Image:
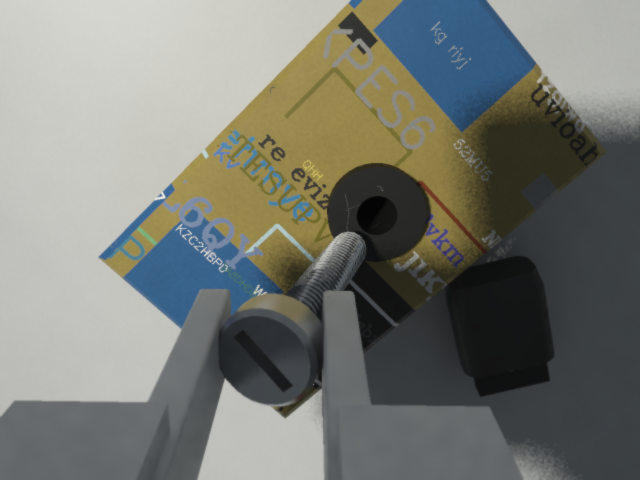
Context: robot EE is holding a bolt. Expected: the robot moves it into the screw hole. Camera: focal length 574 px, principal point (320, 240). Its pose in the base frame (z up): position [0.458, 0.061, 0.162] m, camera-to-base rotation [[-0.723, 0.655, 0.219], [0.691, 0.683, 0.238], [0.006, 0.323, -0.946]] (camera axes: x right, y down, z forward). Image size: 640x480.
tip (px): (349, 248)
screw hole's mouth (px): (377, 215)
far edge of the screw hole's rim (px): (381, 234)
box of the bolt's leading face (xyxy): [332, 231, 366, 264]
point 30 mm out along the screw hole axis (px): (394, 264)
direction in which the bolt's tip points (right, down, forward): [0.28, -0.29, 0.92]
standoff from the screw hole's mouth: 3.8 mm
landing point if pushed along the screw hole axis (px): (348, 242)
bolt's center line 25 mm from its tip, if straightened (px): (357, 295)
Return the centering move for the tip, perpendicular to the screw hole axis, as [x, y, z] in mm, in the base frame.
[-8.9, -0.3, 0.0]
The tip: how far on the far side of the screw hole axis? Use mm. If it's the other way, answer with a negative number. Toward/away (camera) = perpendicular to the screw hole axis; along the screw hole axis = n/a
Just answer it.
4.6
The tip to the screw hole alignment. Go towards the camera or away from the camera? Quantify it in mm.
4.6 mm towards
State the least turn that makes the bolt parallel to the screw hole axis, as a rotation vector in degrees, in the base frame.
[-12, -11, 0]
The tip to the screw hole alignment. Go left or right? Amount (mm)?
7.6 mm right
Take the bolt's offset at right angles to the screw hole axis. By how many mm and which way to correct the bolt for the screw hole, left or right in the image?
7.6 mm right
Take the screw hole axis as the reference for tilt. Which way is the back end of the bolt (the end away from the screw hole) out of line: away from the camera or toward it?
Toward it
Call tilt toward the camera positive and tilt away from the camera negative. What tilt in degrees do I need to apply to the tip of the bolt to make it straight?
+6°
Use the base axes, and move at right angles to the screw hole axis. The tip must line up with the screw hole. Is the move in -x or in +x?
-x
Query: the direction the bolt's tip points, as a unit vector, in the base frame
[-0.19, 0.21, -0.96]
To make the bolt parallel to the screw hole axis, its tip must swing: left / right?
left
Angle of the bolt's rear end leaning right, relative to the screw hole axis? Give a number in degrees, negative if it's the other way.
-16
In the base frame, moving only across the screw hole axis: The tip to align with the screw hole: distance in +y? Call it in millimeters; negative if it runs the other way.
-0.3
